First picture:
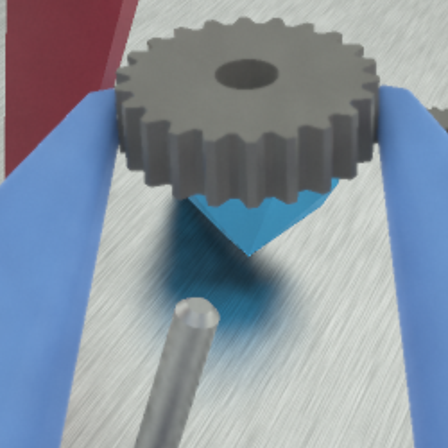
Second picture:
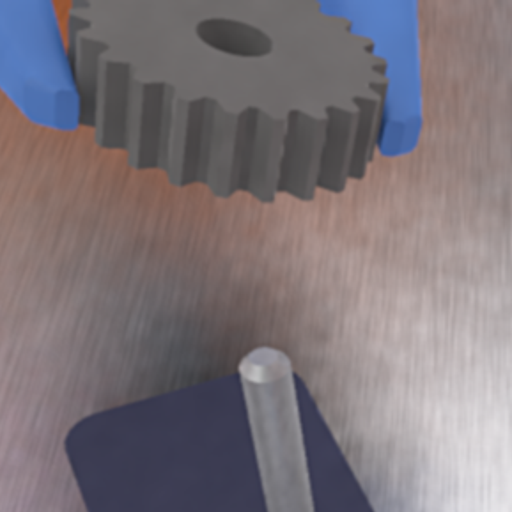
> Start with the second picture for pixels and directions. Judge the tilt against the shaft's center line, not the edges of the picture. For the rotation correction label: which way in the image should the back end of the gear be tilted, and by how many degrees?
Left, 16°

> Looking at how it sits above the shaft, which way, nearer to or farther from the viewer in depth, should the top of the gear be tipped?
Toward the viewer

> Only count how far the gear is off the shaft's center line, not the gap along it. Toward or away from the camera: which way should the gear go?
Toward the camera

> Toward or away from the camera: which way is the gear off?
Away from the camera

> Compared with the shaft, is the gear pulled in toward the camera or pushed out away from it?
Pushed out
